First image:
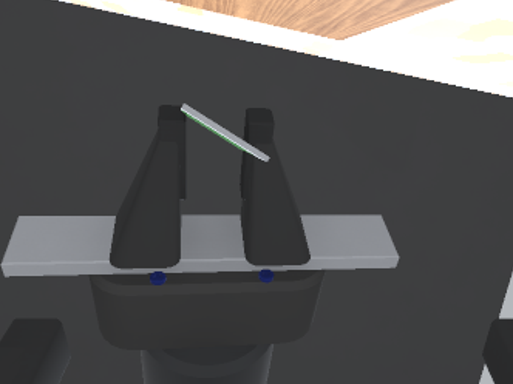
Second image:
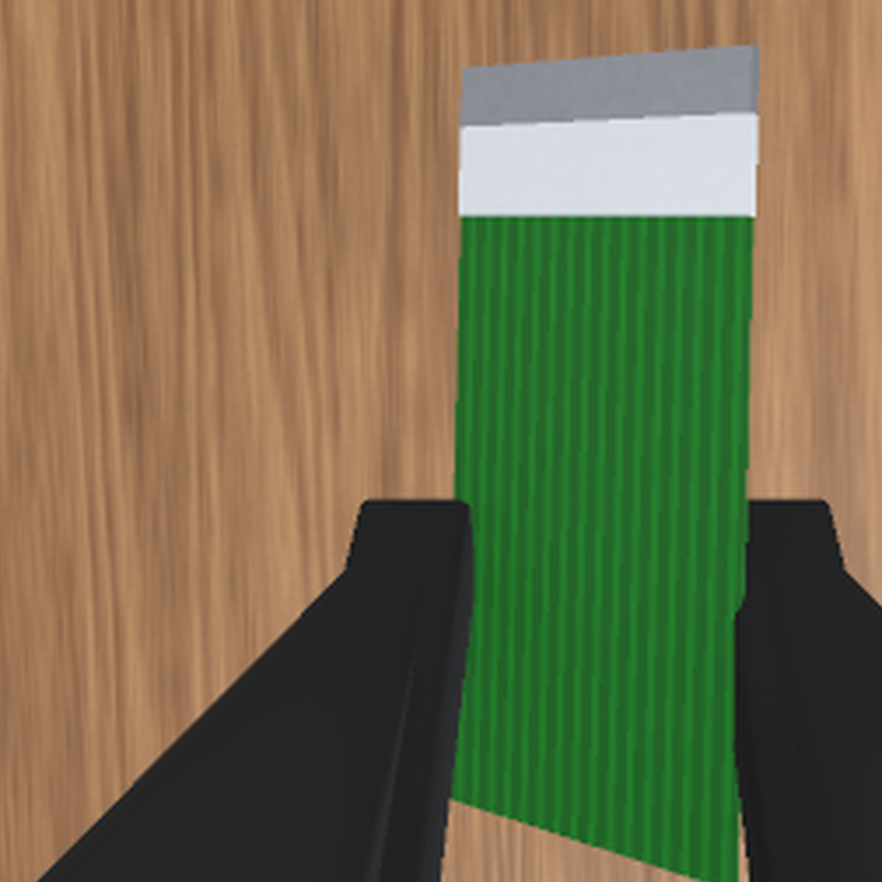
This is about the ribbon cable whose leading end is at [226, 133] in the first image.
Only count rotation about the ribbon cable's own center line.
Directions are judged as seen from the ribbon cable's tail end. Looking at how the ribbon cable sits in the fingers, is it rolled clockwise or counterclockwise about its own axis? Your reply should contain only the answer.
counterclockwise

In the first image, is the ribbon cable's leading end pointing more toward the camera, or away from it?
toward
